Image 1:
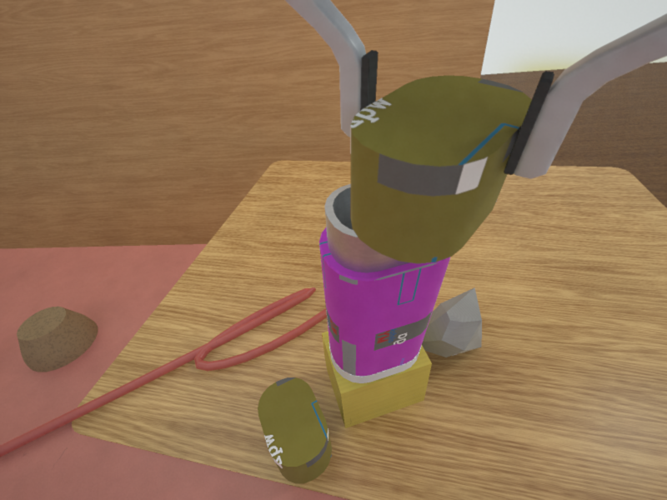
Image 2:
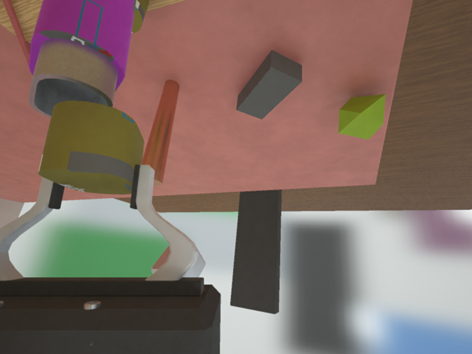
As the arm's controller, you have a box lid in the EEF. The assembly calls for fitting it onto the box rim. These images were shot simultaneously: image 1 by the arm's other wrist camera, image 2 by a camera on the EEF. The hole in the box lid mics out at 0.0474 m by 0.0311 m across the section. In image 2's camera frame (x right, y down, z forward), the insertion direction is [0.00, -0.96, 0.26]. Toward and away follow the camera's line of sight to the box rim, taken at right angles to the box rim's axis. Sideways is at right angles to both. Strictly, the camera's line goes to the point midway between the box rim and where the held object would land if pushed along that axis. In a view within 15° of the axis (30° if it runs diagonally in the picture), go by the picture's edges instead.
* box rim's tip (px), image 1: (390, 201)
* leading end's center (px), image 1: (424, 205)
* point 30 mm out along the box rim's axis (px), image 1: (399, 119)
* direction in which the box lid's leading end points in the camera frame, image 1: [0.04, 0.69, 0.73]
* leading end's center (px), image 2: (105, 129)
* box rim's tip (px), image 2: (71, 104)
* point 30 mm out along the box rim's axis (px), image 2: (58, 163)
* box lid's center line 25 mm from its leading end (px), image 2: (97, 176)
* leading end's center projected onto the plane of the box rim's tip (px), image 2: (107, 113)
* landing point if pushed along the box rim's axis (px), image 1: (420, 226)
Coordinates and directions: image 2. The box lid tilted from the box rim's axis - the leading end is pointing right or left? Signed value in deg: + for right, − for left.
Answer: 0
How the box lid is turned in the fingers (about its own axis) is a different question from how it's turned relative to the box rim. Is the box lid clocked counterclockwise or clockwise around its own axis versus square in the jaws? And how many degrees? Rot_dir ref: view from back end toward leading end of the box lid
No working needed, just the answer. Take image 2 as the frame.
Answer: clockwise, 11°
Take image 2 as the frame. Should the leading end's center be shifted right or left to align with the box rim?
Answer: left
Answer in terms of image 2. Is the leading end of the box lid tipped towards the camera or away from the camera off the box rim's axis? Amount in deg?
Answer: 0°
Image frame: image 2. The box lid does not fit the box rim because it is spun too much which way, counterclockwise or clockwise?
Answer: counterclockwise
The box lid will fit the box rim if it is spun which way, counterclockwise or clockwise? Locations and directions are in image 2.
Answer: clockwise
